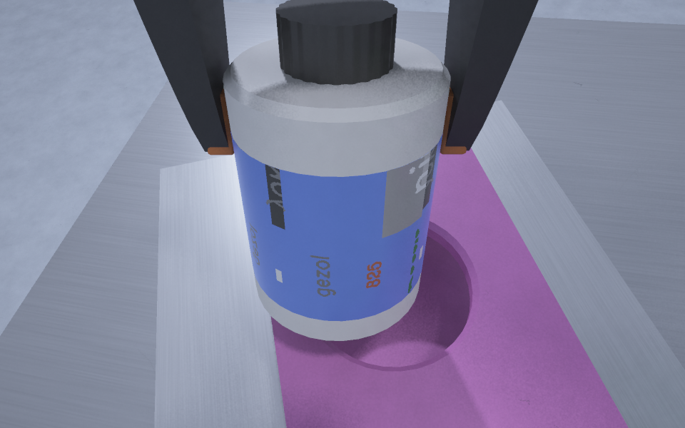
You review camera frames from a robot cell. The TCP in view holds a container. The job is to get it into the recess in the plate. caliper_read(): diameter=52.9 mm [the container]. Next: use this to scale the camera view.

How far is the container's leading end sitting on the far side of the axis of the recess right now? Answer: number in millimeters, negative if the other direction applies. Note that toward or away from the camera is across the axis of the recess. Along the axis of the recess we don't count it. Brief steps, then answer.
Lower end at (337, 277), recess at (389, 282)
Gap along the axis ≈ 11.0 mm
Pushed straight in, it lands at (339, 292)
Its miss has a component of 8.6 px to the near side
Scale that way ≈ 2.59 px/mm
Offset = 8.6 / 2.59 = 3.3 mm
So: -3.3
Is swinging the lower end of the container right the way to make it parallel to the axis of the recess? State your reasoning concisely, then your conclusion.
Lower end at (337, 277)
50 mm back along its center line: (337, 144)
If it were straight, that would be at (324, 179)
The difference has a component of 11.0 px right
At about 3.96 px/mm, that's 11.0 / 3.96 = 2.8 mm
Its top leans asin(2.8 / 50) = 3° that way, so its lower end points left
So: Yes
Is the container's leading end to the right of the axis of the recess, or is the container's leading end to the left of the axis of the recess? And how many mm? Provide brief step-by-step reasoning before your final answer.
Lower end at (337, 277), recess at (389, 282)
Gap along the axis ≈ 11.0 mm
Pushed straight in, it lands at (339, 292)
Its miss has a component of 50.0 px left
Scale that way ≈ 2.86 px/mm
Offset = 50.0 / 2.86 = 17.5 mm
So: 17.5 mm left
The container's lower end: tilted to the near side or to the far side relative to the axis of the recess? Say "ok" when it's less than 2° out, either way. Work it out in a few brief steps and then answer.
If it were straight, the container would be seen about 28° from end-on
It's seen about 44° from end-on
Its top leans 44 - 28 = 16° to the far side, so its lower end points to the near side
So: Near side
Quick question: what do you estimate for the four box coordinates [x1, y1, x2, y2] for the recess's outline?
[308, 216, 473, 364]
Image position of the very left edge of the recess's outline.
(308, 284)
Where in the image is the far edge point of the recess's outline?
(384, 215)
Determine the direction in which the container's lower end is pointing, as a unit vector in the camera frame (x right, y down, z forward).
[0.00, 0.79, 0.61]
